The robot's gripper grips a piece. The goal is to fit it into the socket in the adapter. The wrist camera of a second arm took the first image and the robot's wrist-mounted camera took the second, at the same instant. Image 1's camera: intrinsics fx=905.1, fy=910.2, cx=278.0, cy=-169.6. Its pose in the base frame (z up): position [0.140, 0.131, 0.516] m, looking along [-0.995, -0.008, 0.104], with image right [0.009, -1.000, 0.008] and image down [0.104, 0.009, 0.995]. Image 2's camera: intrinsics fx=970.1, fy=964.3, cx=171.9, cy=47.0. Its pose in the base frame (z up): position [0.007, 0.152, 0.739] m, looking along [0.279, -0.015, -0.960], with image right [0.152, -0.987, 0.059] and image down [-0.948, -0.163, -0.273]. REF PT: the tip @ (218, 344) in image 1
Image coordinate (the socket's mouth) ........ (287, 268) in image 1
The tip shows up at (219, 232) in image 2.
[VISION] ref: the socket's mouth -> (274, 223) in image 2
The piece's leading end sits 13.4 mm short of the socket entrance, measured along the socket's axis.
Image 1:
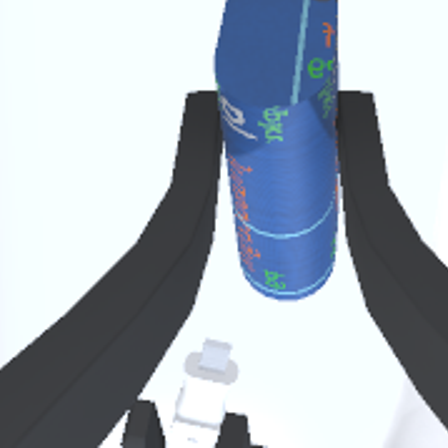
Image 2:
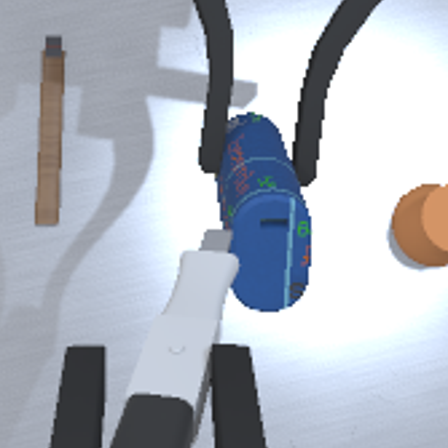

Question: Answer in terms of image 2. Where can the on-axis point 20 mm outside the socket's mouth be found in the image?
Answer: (291, 286)
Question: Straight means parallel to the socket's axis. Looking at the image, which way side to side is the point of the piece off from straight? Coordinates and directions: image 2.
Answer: Right
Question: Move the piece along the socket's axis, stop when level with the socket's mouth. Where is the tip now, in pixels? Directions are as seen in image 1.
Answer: (209, 296)
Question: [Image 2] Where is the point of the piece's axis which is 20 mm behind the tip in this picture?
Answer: (195, 307)
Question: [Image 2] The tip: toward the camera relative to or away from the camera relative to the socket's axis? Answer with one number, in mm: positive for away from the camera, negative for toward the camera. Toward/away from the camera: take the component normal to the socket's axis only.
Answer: -6.8
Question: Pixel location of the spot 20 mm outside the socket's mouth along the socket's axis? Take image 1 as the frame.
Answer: (292, 339)
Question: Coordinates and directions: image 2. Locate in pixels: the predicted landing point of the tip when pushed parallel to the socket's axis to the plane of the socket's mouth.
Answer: (213, 194)
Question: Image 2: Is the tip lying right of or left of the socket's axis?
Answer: Left
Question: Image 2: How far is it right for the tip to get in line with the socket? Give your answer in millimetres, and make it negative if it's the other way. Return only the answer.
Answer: 8.3
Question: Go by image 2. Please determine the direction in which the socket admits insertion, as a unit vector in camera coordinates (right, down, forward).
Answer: [-0.01, -0.26, 0.97]
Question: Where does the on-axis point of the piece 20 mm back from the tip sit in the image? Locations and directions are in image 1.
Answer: (203, 396)
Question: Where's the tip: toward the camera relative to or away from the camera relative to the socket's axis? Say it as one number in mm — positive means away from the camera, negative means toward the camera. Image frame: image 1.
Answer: -1.9
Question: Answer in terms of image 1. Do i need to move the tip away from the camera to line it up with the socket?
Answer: Yes
